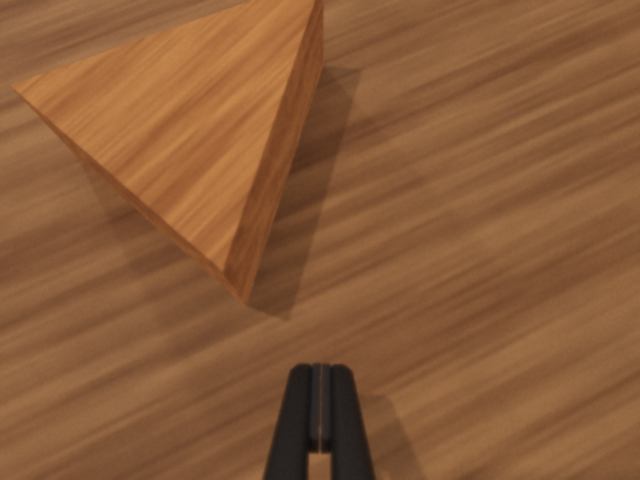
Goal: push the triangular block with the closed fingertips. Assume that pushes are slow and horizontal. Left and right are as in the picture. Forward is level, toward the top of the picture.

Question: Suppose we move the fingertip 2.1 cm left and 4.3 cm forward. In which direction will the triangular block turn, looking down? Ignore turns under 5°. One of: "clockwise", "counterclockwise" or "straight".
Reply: clockwise
